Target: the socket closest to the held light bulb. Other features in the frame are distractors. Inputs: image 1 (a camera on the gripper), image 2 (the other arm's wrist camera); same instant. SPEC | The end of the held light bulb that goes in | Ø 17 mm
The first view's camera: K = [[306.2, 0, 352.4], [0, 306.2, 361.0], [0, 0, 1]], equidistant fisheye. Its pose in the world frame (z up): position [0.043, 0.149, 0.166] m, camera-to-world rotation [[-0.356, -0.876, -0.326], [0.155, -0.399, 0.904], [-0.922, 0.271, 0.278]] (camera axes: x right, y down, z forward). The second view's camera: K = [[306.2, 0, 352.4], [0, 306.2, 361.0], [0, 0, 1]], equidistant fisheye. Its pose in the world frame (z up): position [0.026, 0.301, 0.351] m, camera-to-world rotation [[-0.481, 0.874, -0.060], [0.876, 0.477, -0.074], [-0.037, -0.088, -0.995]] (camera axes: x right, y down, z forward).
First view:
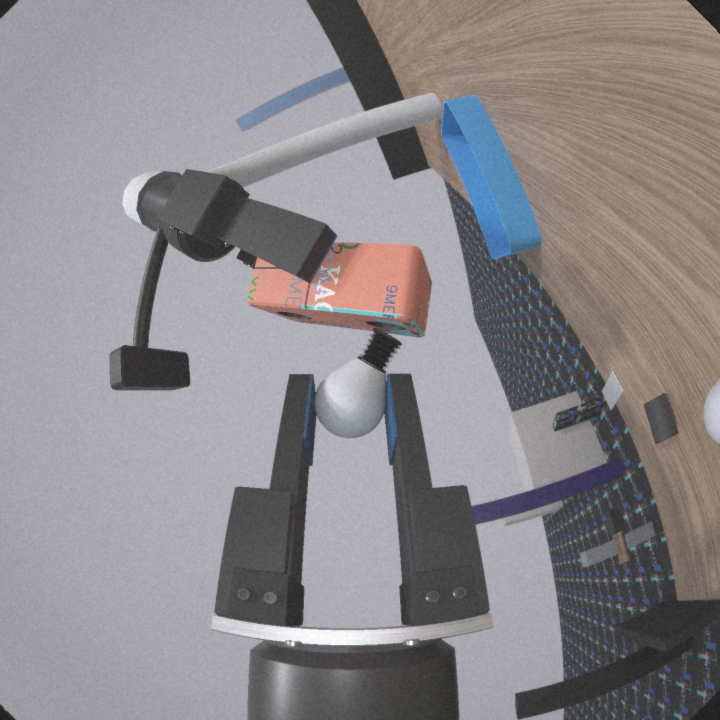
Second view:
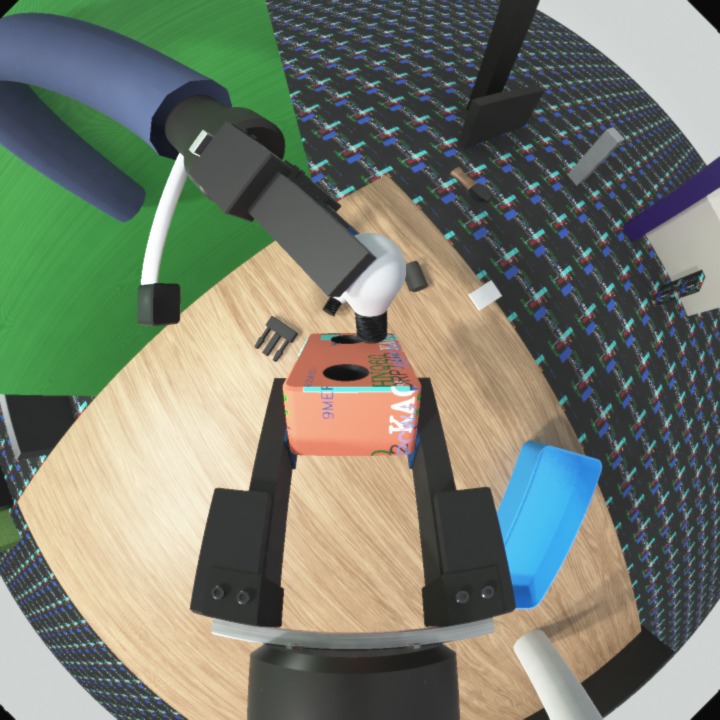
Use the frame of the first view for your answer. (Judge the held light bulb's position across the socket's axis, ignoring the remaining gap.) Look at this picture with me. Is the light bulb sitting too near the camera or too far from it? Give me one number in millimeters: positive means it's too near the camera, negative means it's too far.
-13 mm
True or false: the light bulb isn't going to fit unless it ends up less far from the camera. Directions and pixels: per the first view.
True
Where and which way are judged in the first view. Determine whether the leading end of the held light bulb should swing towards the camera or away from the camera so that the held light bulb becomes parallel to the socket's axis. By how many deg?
1° away
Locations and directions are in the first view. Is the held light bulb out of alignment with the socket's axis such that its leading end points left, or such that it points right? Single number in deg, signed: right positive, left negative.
20
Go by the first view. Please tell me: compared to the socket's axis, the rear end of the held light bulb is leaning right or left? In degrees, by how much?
20° left
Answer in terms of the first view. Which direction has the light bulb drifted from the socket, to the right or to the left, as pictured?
It has drifted to the right.
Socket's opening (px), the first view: [386, 325]
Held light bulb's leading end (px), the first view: [388, 335]
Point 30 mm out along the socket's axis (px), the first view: [375, 392]
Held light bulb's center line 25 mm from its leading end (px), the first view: [363, 380]
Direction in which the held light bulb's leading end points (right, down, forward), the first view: [0.49, -0.87, -0.04]
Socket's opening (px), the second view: [347, 339]
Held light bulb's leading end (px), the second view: [372, 335]
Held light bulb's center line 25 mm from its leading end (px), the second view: [370, 293]
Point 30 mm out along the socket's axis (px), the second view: [347, 284]
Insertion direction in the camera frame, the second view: [0.00, 0.94, 0.34]
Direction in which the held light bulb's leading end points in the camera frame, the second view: [0.07, 0.77, 0.63]
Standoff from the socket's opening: 3 mm
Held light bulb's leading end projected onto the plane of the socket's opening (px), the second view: [372, 340]
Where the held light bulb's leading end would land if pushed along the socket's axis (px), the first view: [389, 330]
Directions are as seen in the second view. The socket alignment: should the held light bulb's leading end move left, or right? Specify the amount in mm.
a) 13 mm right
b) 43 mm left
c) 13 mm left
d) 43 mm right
c
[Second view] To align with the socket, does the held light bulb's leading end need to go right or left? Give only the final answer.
Left
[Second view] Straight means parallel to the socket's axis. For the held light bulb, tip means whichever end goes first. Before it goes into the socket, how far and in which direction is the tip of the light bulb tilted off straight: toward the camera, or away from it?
20° away from the camera
